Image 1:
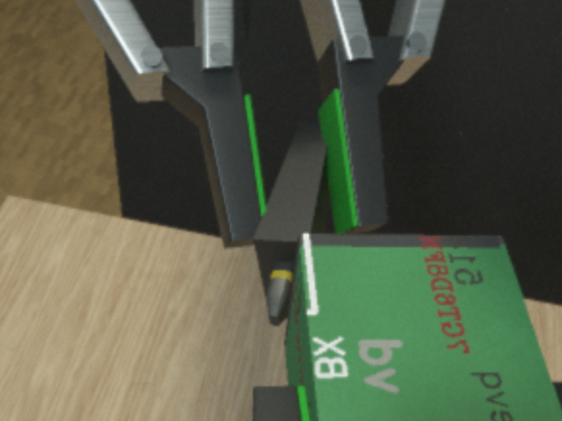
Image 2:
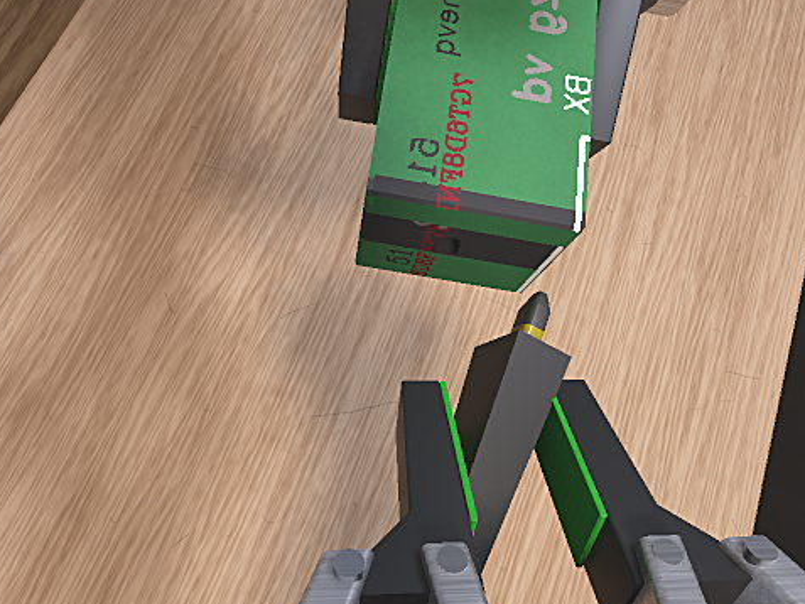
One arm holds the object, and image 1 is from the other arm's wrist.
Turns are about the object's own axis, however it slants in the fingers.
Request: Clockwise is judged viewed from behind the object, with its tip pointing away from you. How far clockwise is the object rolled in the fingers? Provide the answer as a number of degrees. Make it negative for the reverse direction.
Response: 12
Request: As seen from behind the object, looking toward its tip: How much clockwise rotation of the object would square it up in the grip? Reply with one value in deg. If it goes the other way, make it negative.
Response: -12
